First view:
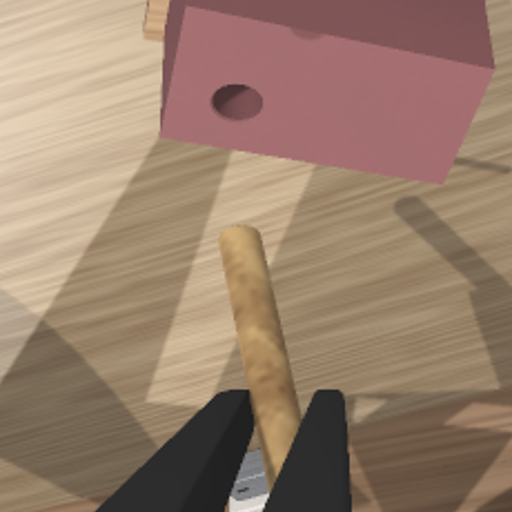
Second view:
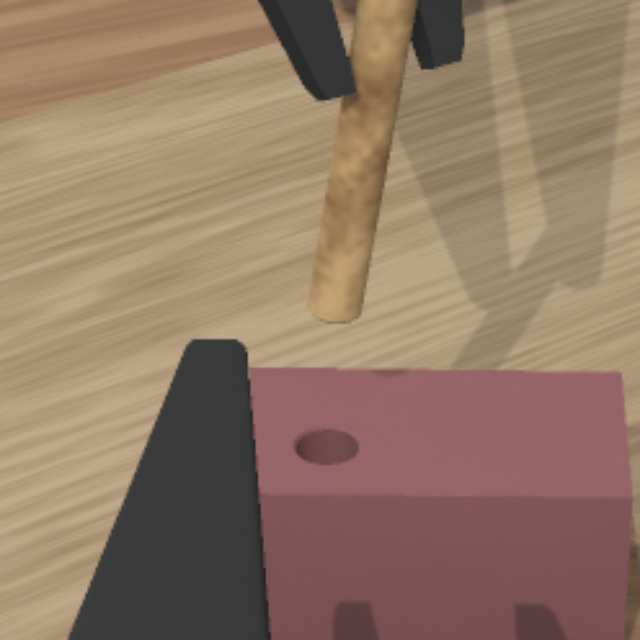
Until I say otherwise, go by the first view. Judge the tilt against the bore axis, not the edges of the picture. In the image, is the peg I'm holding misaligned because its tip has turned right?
No
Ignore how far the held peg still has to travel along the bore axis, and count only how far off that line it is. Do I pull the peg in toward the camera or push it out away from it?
Pull it in toward the camera, 4.6 mm.
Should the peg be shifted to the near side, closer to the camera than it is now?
Yes
